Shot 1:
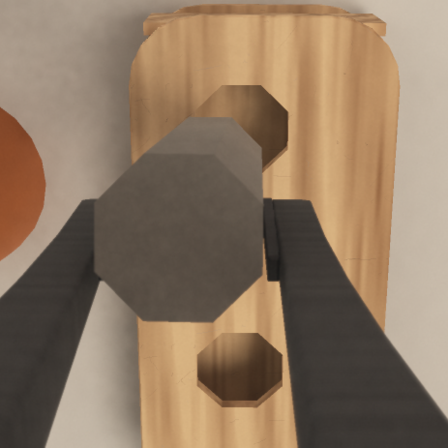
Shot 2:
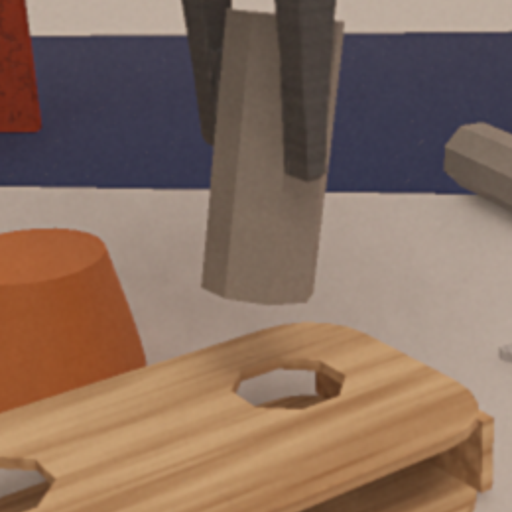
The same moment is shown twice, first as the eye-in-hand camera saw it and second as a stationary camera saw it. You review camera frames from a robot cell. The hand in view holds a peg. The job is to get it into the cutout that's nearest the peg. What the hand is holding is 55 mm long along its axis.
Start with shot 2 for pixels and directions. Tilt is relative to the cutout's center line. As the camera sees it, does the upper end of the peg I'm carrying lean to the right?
Yes
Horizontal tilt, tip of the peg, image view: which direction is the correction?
Right
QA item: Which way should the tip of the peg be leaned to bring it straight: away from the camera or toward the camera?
The tip should be leaned 8° away from the camera.
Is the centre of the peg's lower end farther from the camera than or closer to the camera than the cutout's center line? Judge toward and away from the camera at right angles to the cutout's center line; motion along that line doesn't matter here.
farther
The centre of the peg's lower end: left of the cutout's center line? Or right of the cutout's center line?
left
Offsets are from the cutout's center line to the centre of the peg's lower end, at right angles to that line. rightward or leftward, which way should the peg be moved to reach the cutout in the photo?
rightward
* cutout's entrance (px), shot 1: (241, 130)
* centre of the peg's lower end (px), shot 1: (209, 168)
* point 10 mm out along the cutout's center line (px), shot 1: (241, 145)
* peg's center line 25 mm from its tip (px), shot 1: (199, 192)
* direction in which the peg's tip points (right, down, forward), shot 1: [0.04, -0.02, 1.00]
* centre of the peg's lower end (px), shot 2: (257, 290)
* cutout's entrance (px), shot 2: (289, 383)
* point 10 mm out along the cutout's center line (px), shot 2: (286, 338)
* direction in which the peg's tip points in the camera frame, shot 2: [-0.10, 0.96, 0.24]
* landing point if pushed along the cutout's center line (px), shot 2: (262, 374)
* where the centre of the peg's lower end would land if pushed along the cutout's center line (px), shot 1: (212, 138)
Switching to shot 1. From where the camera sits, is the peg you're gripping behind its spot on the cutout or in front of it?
Behind
